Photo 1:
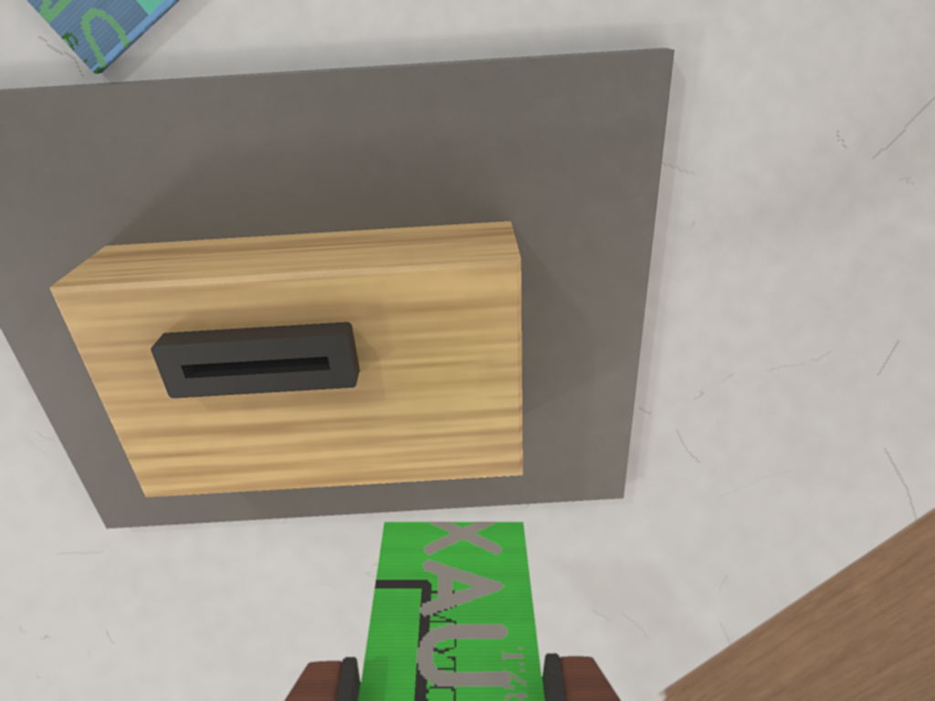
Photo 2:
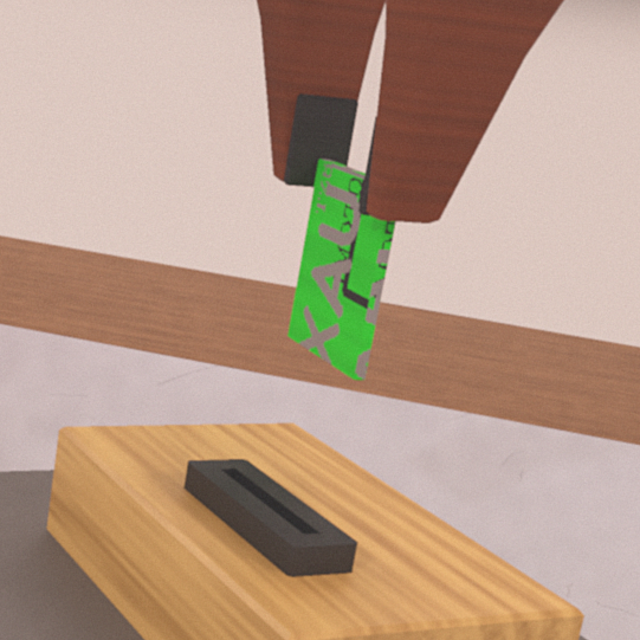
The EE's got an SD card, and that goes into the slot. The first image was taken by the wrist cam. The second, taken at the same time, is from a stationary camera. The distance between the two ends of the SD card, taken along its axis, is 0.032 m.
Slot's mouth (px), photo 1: (255, 367)
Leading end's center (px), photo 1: (453, 525)
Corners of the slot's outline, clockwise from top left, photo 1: (180, 365), (327, 356), (330, 369), (185, 378)
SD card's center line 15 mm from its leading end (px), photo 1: (452, 600)
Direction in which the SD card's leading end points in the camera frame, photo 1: [-0.01, -0.52, 0.86]
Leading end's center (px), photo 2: (324, 357)
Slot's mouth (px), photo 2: (267, 499)
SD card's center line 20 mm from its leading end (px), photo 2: (345, 243)
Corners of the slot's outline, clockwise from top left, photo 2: (220, 469), (235, 468), (320, 533), (303, 534)
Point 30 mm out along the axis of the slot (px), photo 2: (302, 299)
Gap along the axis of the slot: 12 mm
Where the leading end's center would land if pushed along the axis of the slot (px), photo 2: (312, 424)
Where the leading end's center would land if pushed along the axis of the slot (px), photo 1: (453, 476)

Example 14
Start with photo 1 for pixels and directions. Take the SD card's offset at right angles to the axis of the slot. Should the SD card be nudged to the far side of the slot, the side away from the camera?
No

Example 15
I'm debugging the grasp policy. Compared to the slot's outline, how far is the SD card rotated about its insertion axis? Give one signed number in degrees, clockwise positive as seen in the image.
3.8°

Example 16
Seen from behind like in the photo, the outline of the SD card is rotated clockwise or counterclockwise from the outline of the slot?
clockwise

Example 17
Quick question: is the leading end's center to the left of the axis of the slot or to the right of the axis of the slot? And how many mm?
Right, 38 mm
